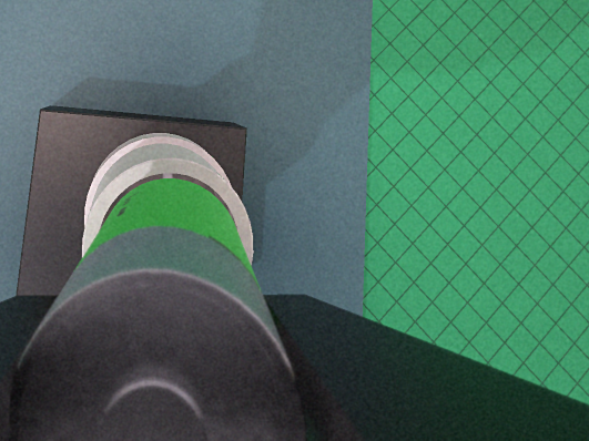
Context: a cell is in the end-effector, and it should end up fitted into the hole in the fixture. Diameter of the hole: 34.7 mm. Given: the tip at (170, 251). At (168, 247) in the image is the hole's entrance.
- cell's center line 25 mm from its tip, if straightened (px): (181, 300)
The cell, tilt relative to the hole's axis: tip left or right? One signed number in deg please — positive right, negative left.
6
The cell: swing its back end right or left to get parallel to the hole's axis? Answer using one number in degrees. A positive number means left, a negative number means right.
-6
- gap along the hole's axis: 3.7 mm
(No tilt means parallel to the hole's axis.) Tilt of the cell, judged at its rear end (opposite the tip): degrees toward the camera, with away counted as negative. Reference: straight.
3°
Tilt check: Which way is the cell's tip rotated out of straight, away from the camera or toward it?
The tip is rotated 3° away from the camera.
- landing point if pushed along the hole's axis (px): (168, 245)
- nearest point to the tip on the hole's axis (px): (170, 252)
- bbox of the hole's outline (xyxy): [97, 173, 239, 323]
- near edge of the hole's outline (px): (151, 175)
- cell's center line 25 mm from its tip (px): (165, 295)
